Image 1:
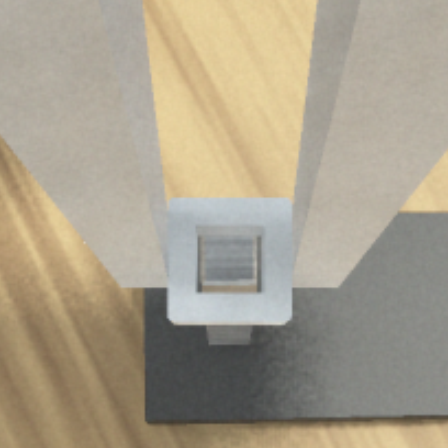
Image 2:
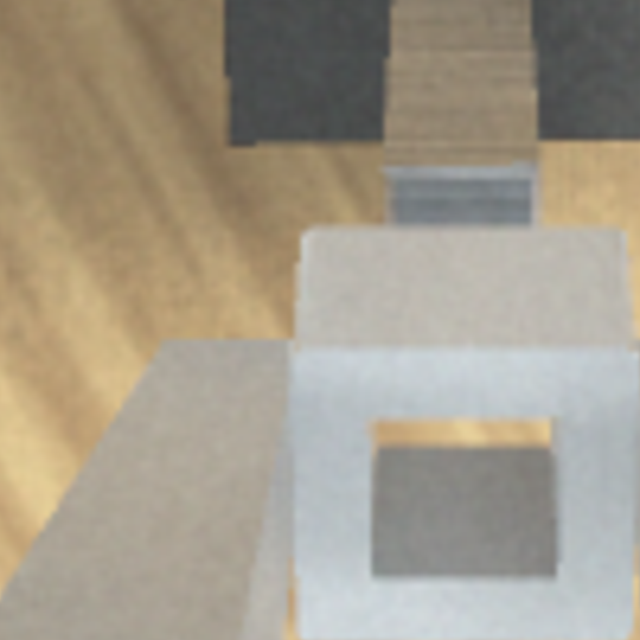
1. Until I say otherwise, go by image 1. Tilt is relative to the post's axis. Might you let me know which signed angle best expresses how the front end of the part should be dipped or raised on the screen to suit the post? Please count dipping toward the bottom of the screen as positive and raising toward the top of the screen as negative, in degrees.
+6°

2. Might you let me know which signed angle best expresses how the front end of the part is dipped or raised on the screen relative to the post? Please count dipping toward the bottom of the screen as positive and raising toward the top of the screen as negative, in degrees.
-6°

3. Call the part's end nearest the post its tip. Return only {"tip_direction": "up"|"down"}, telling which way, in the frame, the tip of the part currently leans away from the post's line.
{"tip_direction": "up"}

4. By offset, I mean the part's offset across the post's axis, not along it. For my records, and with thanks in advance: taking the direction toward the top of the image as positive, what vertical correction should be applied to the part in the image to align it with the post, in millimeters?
+2.8 mm

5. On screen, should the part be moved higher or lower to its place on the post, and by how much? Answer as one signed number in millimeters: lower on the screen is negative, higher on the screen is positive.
+2.8 mm

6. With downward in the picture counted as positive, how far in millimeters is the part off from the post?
+2.8 mm
